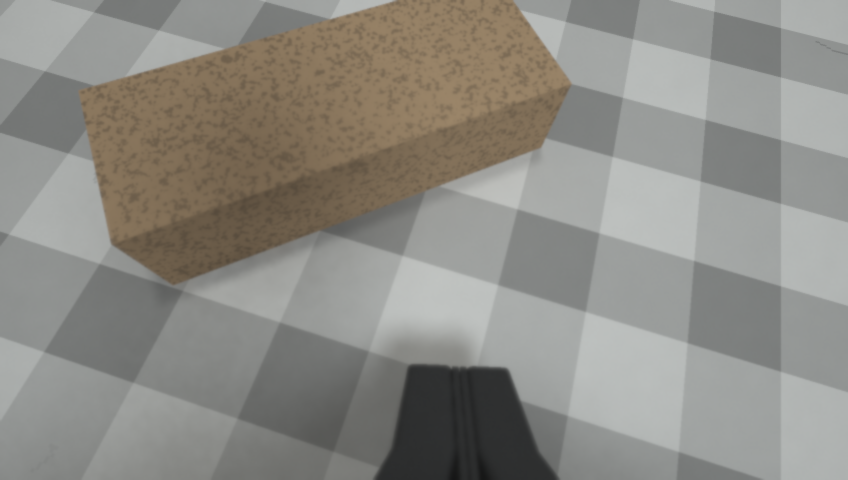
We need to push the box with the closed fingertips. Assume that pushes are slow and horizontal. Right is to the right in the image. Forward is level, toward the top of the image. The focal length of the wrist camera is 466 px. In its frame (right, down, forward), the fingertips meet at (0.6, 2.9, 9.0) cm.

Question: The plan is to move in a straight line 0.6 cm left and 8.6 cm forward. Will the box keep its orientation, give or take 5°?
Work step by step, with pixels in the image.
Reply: The push goes from (456, 388) to (425, 49).
In the image, it goes mostly up.
The center of mass is at (340, 122).
The push's line passes right of the center of mass.
Pushing up, right of the center of mass, turns it counterclockwise.
Answer: No
